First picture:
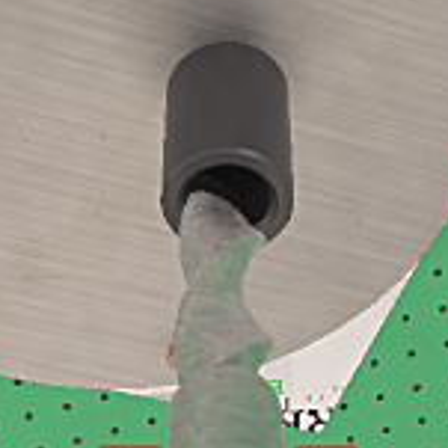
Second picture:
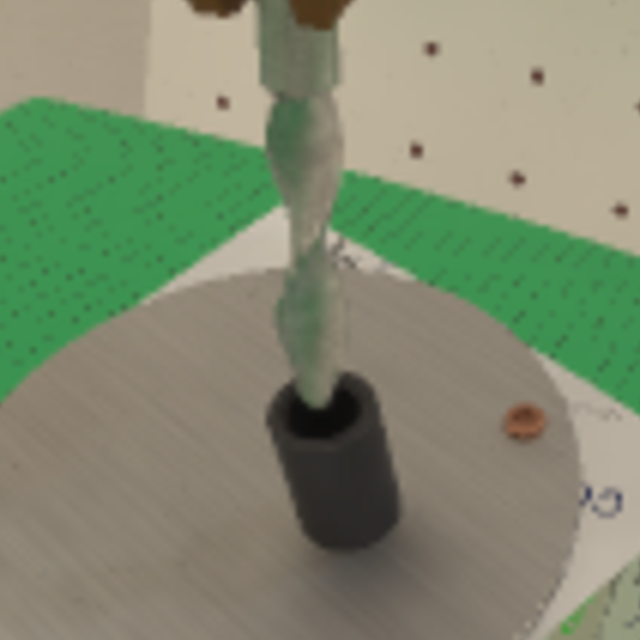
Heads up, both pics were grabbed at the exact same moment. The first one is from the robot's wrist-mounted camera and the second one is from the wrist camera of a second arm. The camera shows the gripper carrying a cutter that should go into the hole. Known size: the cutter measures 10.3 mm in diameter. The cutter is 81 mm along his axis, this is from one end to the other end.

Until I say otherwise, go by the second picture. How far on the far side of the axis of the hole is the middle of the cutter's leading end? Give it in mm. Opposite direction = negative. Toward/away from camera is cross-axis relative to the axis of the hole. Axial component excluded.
0.6
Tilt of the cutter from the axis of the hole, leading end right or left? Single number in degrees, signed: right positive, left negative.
-12.5
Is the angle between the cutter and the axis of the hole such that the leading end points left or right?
left
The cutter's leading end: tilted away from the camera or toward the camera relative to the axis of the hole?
toward
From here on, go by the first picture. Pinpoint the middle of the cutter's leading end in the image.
(221, 221)
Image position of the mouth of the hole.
(227, 204)
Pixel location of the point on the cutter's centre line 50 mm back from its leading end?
(226, 441)
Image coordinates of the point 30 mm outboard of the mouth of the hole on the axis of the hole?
(227, 384)
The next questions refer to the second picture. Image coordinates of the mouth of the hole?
(321, 407)
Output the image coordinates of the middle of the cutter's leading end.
(313, 389)
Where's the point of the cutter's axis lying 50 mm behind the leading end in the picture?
(298, 47)
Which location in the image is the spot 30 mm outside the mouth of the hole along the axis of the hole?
(274, 246)
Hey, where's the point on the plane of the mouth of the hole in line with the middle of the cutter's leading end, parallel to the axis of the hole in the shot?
(318, 405)
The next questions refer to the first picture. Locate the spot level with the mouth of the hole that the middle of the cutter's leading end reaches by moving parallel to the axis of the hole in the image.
(222, 203)
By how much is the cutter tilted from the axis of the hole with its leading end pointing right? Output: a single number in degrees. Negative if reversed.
-0.6
